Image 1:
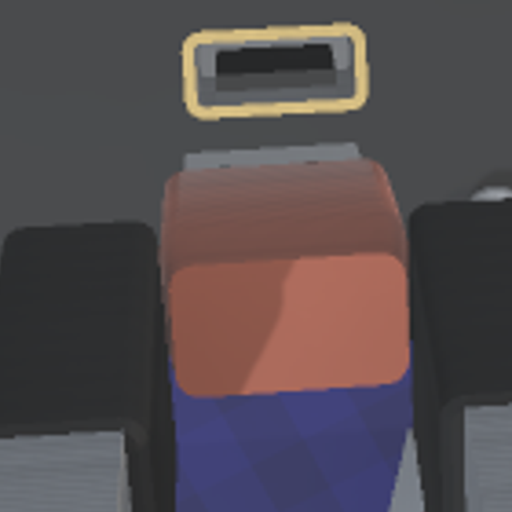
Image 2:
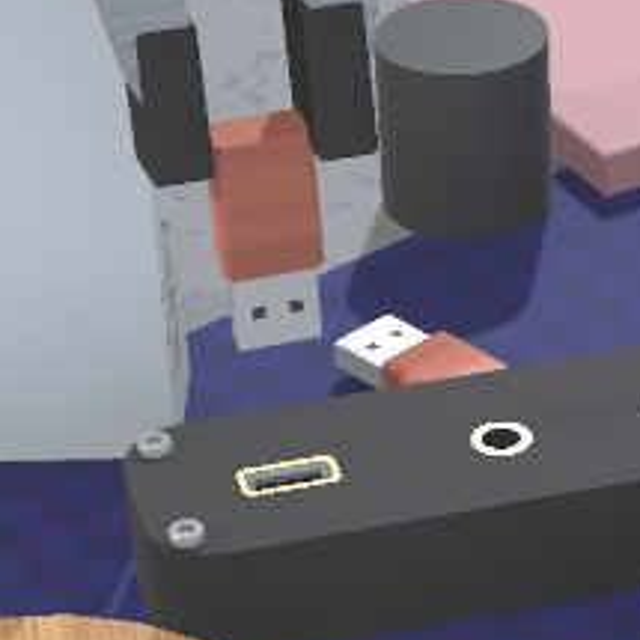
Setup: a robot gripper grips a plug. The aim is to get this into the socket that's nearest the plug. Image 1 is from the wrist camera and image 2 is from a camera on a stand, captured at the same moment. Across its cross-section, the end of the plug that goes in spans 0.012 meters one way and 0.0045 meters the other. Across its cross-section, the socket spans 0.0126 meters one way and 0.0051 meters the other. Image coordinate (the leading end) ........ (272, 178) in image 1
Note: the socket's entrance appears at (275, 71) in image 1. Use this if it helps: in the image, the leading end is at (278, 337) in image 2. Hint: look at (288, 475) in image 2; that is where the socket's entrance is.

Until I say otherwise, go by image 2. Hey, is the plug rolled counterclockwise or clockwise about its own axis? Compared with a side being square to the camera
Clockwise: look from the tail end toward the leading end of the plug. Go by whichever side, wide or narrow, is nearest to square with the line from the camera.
Counterclockwise
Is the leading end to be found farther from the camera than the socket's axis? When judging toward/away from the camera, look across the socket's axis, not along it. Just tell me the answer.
Yes
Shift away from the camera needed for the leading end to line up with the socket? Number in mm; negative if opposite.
-3.5
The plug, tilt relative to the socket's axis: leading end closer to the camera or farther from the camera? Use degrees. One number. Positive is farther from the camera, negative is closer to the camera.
0
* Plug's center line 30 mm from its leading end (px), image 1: (288, 312)
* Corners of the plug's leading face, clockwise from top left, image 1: (184, 152), (356, 141), (359, 204), (188, 215)
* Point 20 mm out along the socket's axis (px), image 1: (279, 126)
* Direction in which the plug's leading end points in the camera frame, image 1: [-0.09, -0.27, 0.96]
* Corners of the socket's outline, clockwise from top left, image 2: (242, 473), (327, 459), (335, 477), (249, 492)
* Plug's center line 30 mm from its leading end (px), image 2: (258, 144)
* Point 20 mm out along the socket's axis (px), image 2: (279, 356)
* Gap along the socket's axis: 21.0 mm
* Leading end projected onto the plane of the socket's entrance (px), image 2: (288, 462)
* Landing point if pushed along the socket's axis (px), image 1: (269, 114)
